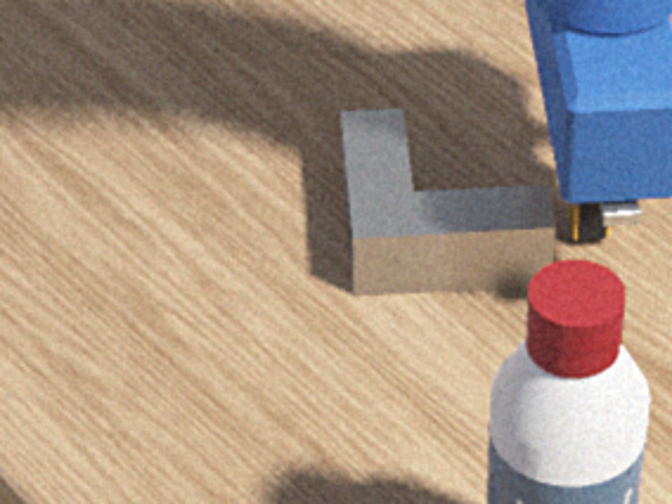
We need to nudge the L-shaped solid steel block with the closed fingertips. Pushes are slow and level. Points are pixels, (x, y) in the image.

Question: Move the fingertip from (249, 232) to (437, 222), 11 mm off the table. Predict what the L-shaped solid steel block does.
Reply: It slides along with almost no turn.
